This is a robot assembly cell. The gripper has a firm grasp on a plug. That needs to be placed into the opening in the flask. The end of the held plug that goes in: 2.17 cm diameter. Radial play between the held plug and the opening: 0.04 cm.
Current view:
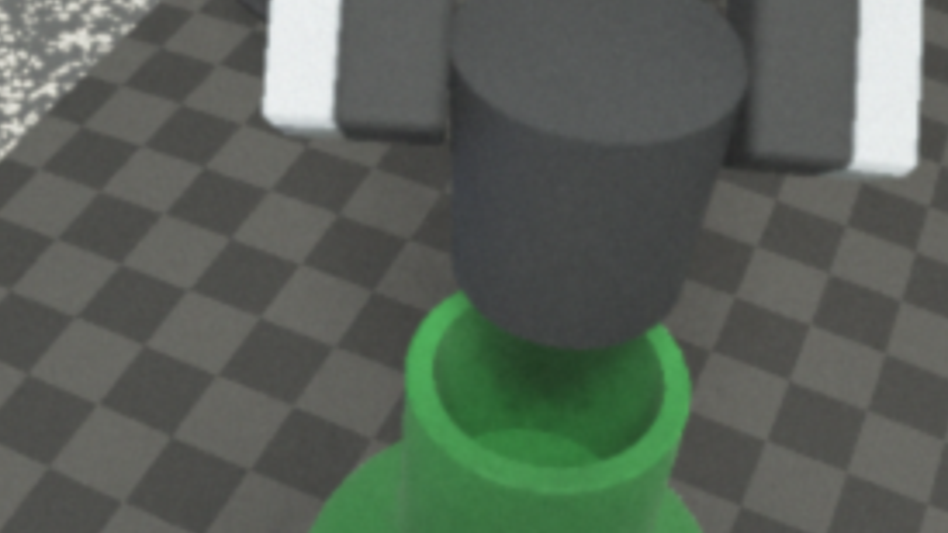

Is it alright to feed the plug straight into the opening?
Yes. It's lined up and straight, so guide it straight in.
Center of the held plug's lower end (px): (568, 260)
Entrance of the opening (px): (549, 373)
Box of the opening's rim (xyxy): [432, 288, 665, 468]
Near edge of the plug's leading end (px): (554, 346)
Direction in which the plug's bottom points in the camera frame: [0.00, 0.63, 0.78]
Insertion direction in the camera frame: [0.00, 0.63, 0.78]
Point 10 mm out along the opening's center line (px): (561, 301)
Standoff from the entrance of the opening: 15.6 mm
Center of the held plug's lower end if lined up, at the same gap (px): (568, 258)
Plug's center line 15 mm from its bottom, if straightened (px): (588, 128)
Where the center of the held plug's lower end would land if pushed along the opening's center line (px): (549, 375)
